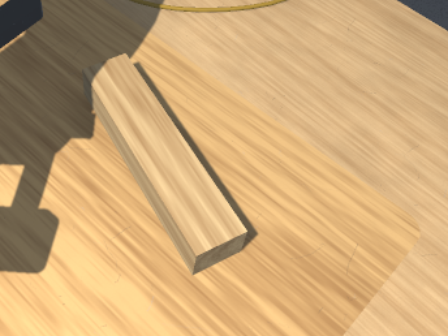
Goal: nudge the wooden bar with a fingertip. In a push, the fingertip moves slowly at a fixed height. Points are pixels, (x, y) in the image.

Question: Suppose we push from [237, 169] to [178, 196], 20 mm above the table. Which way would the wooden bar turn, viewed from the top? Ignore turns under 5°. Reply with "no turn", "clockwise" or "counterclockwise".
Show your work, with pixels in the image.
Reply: In the image, it goes mostly left.
The center of mass is at [155, 154]. Projected to the push's height, it's at [156, 150].
The push's line passes below the center of mass.
Pushing left, below the center of mass, turns it clockwise.
Answer: clockwise
